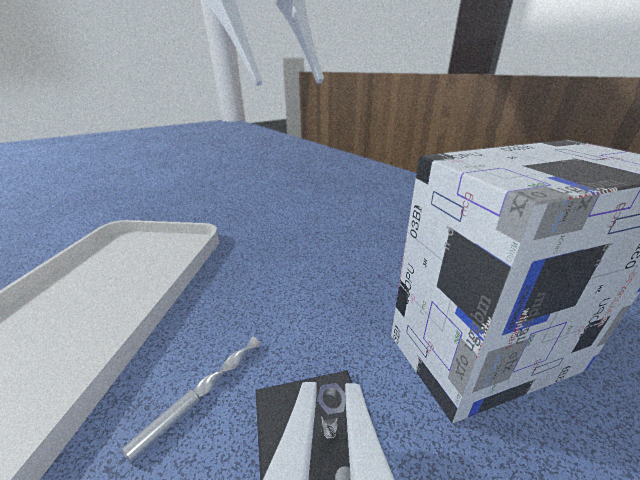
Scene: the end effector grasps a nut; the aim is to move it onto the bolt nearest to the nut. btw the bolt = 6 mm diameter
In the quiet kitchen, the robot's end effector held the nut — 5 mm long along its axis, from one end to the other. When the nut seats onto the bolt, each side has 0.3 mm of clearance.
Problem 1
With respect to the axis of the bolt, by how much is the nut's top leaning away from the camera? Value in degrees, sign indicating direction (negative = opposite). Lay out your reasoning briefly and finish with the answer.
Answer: Lower end at (329, 404)
10 mm back along its center line: (335, 391)
If it were straight, that would be at (329, 386)
The difference has a component of 4.0 px towards the camera
At about 2.8 px/mm, that's 4.0 / 2.8 = 1.4 mm
Its top leans asin(1.4 / 10) = 8° that way, so its lower end points away from the camera
Answer: -8
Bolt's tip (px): (329, 416)
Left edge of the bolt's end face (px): (321, 416)
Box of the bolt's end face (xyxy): [321, 408, 337, 424]
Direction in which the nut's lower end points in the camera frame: [-0.20, 0.76, 0.62]
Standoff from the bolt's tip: 7.4 mm
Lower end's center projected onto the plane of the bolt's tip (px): (328, 416)
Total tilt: 15°
